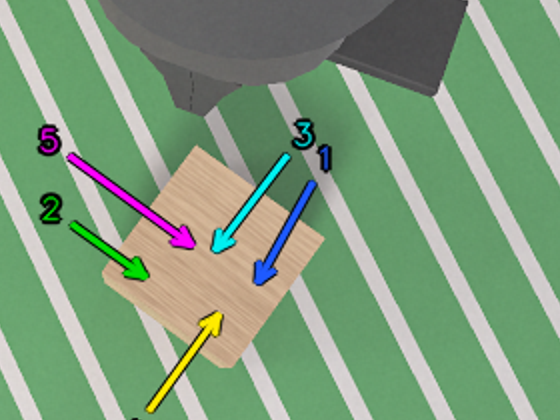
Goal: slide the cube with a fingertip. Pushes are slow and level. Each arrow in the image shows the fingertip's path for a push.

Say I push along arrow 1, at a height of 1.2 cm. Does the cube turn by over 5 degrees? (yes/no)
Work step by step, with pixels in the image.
The push goes from (312, 183) to (258, 281).
In the image, it goes mostly down.
The center of mass is at (208, 262). Projected to the push's height, it's at (205, 266).
The push's line passes right of the center of mass.
Pushing down, right of the center of mass, turns it clockwise.
Answer: yes
